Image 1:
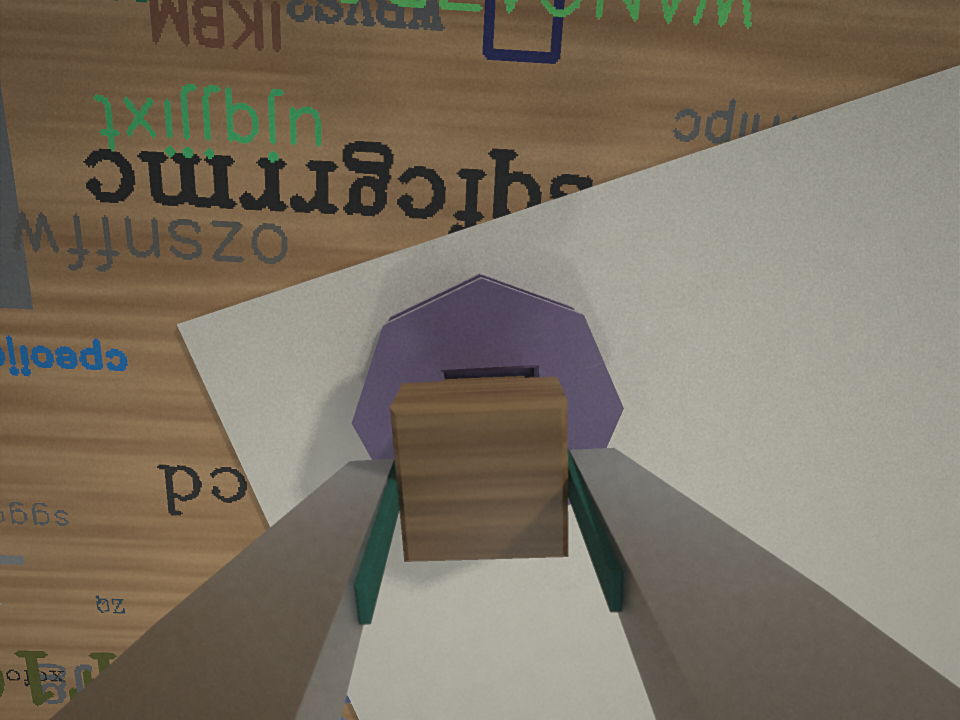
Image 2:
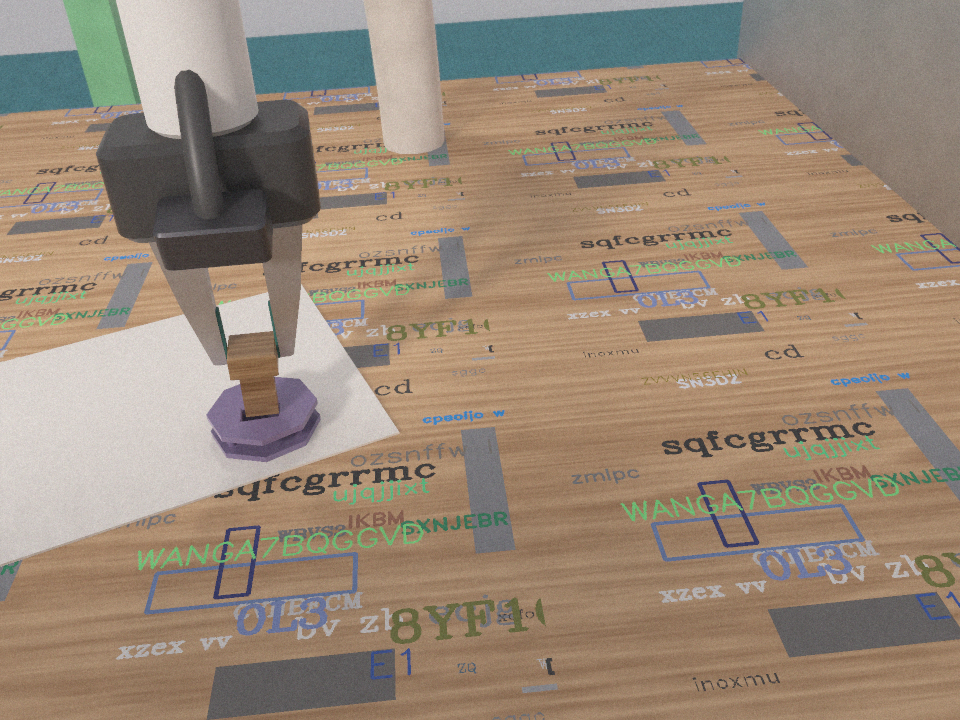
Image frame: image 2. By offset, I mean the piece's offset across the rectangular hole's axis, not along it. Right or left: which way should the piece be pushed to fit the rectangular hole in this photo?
It should be pushed to the left.
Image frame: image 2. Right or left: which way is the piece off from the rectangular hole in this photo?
It's off to the right.
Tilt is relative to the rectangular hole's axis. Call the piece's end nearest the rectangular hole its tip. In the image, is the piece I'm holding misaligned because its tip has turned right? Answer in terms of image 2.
No
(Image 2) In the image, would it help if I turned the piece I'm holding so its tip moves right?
Yes
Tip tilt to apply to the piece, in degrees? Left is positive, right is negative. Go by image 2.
-3°
